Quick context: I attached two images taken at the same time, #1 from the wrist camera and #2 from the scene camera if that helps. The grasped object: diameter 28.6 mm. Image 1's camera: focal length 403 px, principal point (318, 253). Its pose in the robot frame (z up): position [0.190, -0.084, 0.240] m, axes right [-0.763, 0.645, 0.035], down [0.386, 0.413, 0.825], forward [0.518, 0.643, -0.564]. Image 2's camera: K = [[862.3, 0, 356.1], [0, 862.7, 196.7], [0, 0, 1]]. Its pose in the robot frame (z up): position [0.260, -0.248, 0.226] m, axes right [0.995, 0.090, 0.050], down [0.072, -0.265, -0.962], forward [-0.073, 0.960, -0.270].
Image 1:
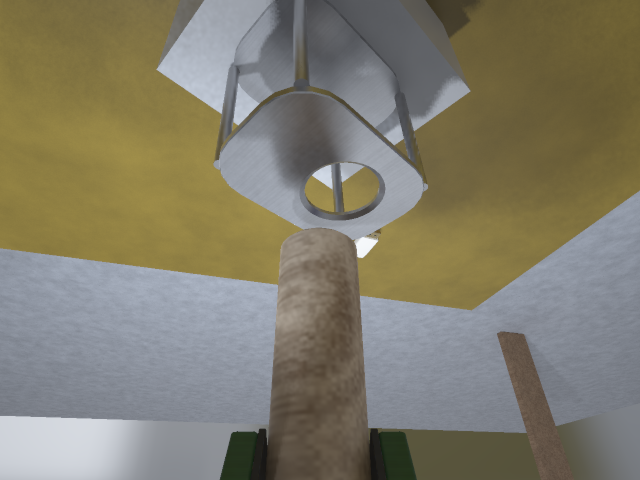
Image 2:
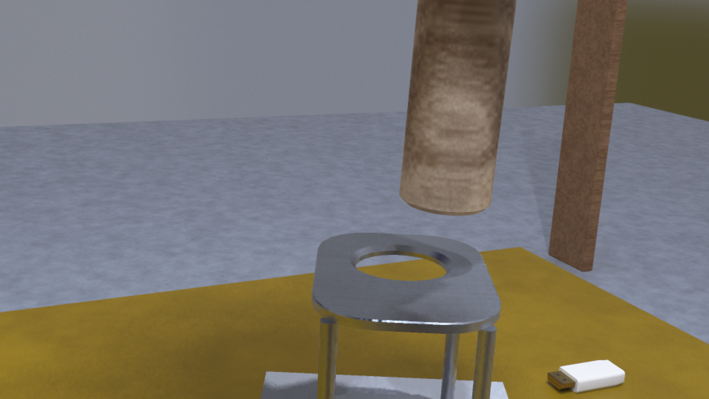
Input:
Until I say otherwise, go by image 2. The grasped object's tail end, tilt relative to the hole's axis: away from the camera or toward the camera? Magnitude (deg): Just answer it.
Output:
toward, 1°

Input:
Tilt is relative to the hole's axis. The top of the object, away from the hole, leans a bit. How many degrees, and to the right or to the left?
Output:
2° to the right

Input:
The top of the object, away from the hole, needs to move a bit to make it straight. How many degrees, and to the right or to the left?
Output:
2° to the left

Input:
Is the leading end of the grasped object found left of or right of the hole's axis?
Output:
right

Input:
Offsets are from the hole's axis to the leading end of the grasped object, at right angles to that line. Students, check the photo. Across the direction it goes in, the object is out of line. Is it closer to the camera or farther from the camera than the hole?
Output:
Closer

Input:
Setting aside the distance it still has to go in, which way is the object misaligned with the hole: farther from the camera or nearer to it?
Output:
Nearer
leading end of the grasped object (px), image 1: (318, 248)
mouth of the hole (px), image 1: (342, 193)
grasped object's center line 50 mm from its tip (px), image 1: (318, 381)
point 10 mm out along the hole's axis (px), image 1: (344, 213)
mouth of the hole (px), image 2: (401, 261)
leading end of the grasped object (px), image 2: (444, 202)
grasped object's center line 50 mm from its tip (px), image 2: (462, 42)
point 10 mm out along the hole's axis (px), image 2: (403, 232)
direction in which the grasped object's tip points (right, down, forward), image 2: [-0.08, 0.95, 0.29]
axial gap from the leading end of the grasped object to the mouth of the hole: 21.0 mm
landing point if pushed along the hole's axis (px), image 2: (439, 265)
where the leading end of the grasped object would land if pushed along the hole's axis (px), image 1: (316, 206)
